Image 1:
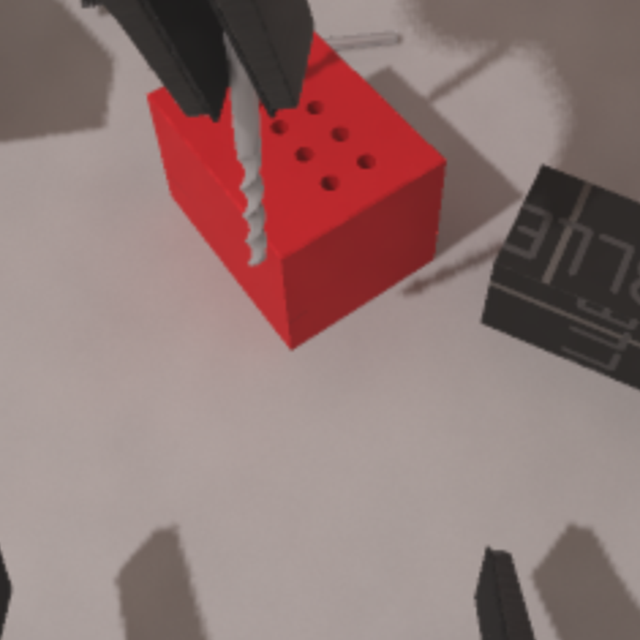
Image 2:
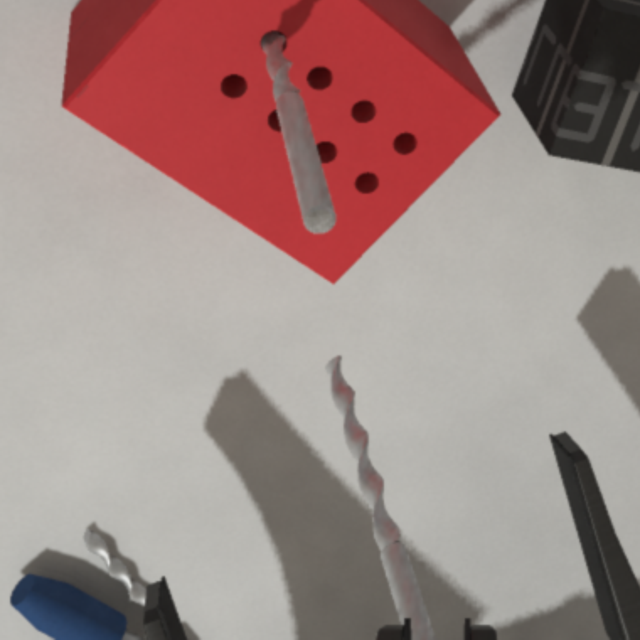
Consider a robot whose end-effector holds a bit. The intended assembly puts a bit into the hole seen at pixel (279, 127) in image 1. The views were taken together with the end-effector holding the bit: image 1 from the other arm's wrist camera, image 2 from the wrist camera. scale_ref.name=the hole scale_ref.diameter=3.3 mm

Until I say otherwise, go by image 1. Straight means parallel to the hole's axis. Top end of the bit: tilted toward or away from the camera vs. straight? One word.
toward
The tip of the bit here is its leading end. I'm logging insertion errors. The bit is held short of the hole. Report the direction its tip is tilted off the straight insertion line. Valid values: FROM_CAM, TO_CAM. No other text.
FROM_CAM
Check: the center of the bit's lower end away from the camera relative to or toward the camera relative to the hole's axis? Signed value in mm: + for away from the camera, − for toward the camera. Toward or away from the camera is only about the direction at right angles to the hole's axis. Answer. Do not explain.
-32.4
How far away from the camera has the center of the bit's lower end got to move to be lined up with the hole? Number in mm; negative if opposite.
32.4
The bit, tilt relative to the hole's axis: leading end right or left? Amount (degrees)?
Left, 2 deg
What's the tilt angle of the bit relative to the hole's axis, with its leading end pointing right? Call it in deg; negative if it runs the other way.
-2
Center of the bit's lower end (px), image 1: (257, 259)
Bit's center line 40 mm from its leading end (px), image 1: (245, 107)
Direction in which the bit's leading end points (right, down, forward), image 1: [-0.01, 0.47, 0.88]
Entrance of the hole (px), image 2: (280, 120)
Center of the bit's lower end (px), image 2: (333, 362)
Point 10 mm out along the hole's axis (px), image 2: (289, 156)
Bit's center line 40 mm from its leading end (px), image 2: (411, 610)
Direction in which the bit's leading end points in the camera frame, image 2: [-0.33, -0.58, 0.75]
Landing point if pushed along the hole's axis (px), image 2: (324, 324)
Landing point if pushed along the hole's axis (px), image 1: (262, 291)
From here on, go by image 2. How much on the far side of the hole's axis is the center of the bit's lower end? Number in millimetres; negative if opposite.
32.9
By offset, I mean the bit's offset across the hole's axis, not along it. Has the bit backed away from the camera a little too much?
Yes
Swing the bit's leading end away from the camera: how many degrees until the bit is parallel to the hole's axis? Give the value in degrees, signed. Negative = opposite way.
8
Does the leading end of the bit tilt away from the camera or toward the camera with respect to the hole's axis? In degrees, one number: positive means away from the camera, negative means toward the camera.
-8
